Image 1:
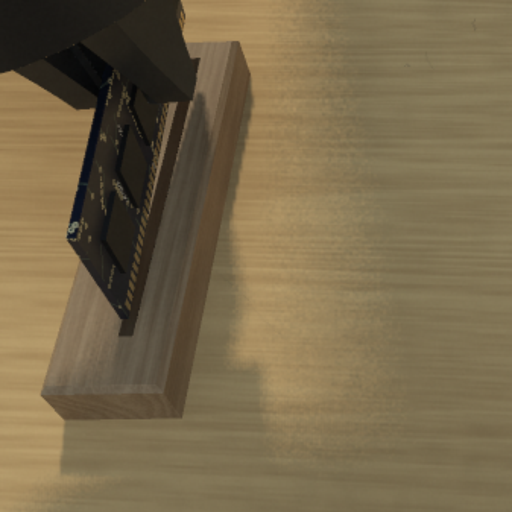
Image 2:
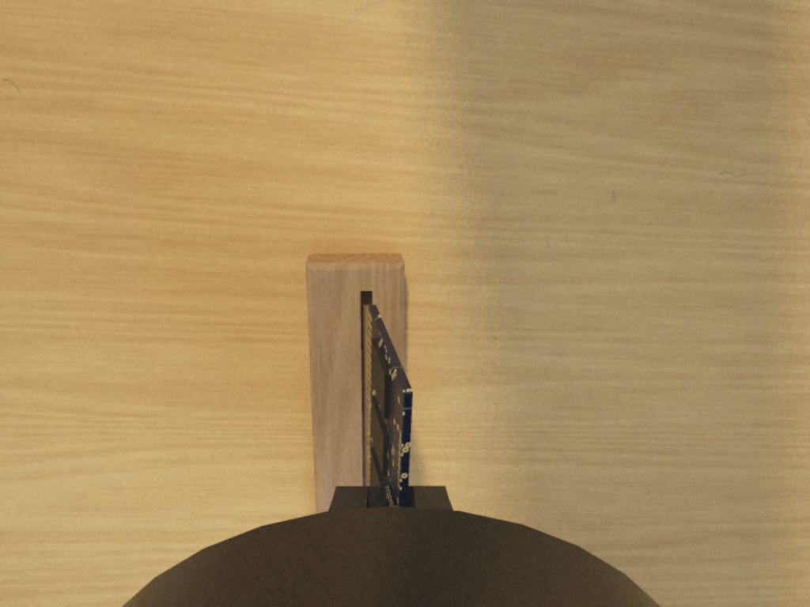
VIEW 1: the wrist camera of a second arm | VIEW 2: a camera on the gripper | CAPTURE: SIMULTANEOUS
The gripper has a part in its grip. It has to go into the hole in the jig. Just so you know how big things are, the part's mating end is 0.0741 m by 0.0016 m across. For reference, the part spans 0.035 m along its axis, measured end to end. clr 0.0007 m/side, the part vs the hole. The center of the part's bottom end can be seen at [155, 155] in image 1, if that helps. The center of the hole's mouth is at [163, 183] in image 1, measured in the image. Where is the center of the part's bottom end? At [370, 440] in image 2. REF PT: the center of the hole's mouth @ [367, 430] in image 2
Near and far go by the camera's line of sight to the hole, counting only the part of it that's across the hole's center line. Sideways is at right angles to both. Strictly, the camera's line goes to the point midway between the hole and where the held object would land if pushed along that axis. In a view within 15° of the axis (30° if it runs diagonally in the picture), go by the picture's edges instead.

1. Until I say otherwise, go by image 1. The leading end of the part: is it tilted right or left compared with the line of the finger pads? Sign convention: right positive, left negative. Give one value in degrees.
-12

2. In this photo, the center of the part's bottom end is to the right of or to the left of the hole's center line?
right

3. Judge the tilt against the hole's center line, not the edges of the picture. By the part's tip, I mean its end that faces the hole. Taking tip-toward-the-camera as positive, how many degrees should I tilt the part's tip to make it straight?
11 degrees

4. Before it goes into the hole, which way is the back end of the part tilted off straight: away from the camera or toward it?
The back end is tilted 11° toward the camera.

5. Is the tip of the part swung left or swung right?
It's swung left.

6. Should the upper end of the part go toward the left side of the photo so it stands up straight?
Yes

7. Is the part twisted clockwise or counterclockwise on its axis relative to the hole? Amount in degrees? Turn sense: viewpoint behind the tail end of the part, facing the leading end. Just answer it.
0°

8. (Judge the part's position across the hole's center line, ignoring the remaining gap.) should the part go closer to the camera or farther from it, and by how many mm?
closer to the camera, 0.9 mm

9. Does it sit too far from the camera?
Yes.
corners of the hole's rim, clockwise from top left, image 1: [188, 59], [200, 58], [133, 334], [118, 335]
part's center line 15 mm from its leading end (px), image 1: [139, 115]
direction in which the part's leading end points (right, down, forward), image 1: [-0.08, 0.45, 0.89]
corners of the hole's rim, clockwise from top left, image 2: [360, 292], [372, 292], [373, 549], [363, 549]
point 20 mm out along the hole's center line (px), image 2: [370, 474]
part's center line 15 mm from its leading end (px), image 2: [382, 482]
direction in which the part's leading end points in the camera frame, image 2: [-0.22, -0.41, 0.88]
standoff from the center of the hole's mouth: 7.6 mm
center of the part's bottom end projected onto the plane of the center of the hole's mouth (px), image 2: [369, 425]
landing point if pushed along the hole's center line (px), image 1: [167, 177]

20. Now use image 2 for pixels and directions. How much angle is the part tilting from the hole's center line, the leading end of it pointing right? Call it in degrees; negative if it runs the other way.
-7

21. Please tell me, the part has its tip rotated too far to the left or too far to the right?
Too far to the left.
